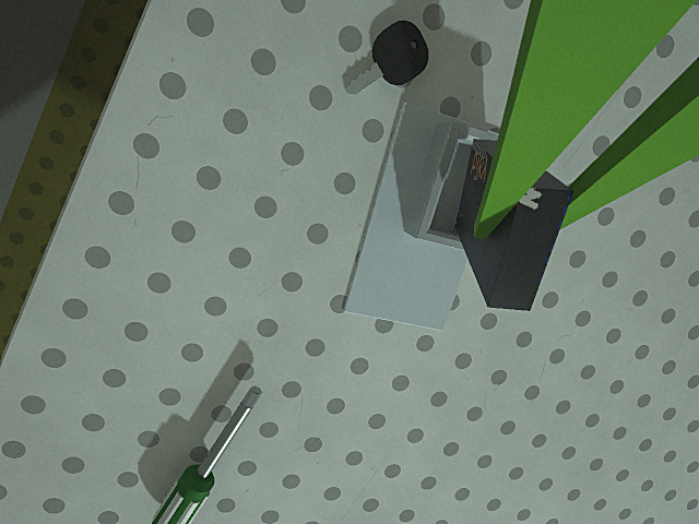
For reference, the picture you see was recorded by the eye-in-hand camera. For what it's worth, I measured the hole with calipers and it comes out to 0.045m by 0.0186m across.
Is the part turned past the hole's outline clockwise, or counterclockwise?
counterclockwise
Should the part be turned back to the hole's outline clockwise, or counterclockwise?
clockwise
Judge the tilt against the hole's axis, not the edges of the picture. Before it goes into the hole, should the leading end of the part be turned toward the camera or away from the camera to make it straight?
toward
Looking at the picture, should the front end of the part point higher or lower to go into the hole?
lower
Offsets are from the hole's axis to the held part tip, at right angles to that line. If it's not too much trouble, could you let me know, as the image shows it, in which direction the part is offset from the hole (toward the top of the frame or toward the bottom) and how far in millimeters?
Toward the top of the frame, 2.6 mm
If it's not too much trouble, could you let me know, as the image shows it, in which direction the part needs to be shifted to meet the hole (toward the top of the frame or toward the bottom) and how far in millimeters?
Toward the bottom of the frame, 2.6 mm
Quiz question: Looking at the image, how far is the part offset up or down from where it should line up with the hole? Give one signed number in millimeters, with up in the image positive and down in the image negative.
+2.6 mm
